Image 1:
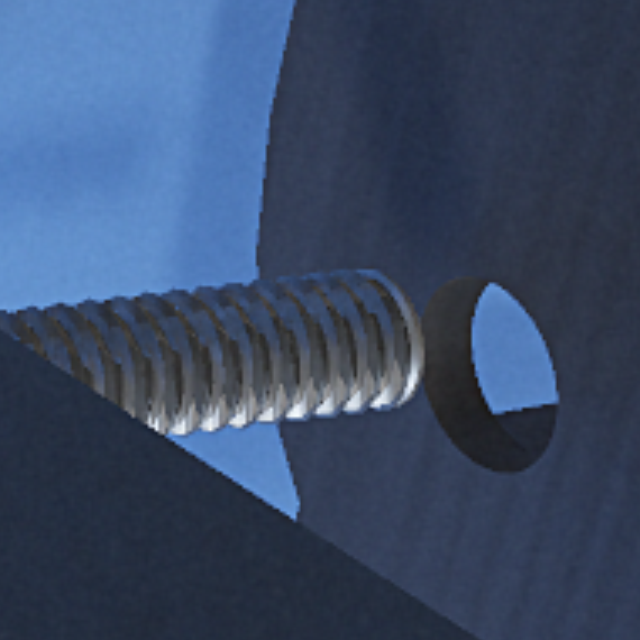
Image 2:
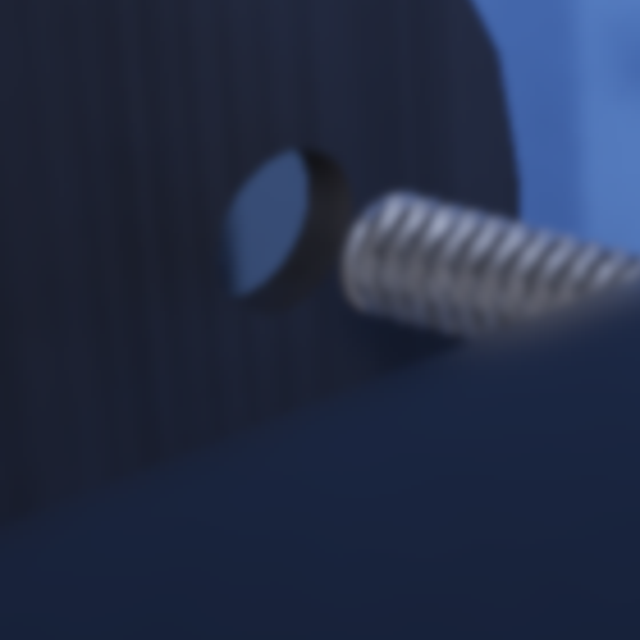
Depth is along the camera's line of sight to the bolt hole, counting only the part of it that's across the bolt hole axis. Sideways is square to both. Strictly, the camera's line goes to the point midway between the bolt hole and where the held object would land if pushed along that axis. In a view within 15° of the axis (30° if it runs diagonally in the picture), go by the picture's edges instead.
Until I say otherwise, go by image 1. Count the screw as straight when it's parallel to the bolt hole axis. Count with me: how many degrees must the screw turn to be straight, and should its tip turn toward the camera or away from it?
3 degrees, away from the camera.
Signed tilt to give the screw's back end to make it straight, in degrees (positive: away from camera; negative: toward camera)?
-3°
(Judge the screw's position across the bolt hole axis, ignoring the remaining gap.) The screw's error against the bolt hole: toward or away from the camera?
Away
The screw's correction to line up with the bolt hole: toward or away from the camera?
Toward
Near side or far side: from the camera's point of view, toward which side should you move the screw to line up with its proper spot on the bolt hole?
Near side
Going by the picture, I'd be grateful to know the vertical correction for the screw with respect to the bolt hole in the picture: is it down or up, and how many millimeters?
Down, 1.5 mm
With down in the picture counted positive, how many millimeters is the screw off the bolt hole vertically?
-1.5 mm
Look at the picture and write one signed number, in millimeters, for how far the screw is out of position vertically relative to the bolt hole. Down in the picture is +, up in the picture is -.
-1.5 mm
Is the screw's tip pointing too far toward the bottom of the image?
Yes
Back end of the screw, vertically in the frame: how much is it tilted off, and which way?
2°, up
